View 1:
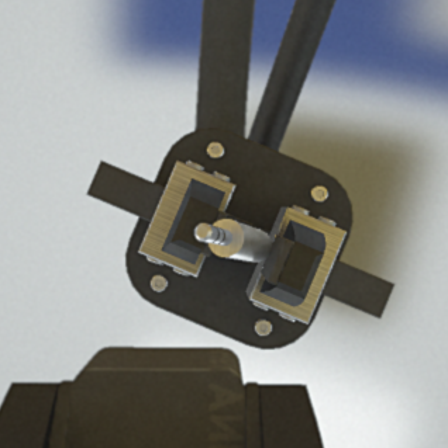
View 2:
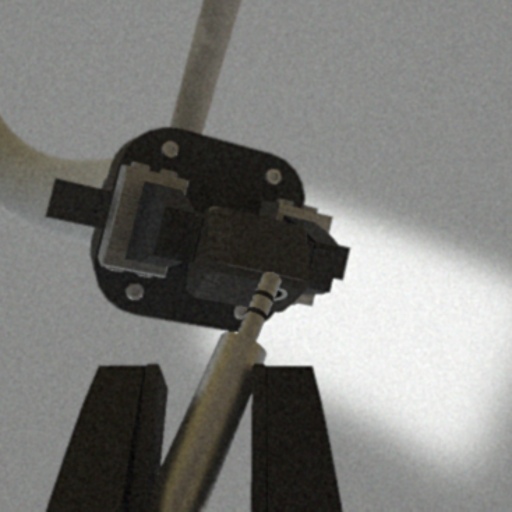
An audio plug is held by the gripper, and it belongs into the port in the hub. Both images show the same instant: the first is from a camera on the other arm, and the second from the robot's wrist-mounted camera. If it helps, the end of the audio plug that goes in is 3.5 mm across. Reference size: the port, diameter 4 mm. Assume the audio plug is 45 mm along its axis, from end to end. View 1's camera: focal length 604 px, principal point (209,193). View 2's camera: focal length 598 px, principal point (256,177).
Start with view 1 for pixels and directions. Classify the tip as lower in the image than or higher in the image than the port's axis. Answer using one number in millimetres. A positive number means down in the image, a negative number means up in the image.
-25.1

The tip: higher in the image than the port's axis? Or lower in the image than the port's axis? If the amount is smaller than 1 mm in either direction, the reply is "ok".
Higher

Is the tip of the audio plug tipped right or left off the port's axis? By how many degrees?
Left, 20°

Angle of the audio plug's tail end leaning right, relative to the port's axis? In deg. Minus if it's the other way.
20

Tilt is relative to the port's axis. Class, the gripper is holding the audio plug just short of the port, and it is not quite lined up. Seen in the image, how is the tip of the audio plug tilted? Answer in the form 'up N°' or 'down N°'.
up 7°

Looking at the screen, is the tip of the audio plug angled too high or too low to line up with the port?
Too high
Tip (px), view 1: (202,231)
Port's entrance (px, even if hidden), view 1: (135,378)
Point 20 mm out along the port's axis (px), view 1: (148,352)
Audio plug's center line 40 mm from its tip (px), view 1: (258,246)
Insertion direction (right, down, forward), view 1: [-0.01, -0.03, -1.00]
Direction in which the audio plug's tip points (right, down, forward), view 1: [-0.35, -0.15, -0.93]
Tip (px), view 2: (273,275)
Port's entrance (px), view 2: (273,293)
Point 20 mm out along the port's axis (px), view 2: (275,382)
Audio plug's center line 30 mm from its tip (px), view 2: (202,441)
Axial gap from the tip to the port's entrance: 11.0 mm
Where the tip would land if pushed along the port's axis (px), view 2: (272,224)
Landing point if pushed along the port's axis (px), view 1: (200,234)

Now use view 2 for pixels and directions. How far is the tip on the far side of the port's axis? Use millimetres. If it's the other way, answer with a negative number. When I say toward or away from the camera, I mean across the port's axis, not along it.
-27.6

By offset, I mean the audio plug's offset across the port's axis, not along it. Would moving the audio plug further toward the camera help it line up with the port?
No
